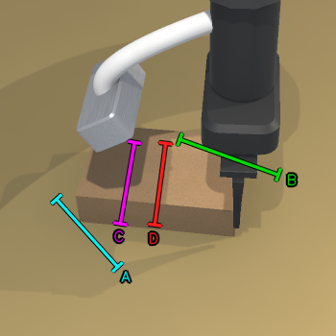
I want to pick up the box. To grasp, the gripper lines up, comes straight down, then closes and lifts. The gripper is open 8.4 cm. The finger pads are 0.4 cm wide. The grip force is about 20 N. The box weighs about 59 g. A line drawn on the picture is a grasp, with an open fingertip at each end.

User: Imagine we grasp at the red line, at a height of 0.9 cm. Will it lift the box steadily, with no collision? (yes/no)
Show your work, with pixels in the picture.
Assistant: Open fingertips: [154, 224] and [165, 143]
Way in: clear.
The fingers overlap it by 1.9 cm from their tips.
Width at the pads: 7.5 cm
Once gripped, the pads press on it head-on.
Weight: about 59 g
Center of mass: [164, 178], 0.3 cm horizontally from the middle of where it's gripped
The pads can hold that.
Answer: yes
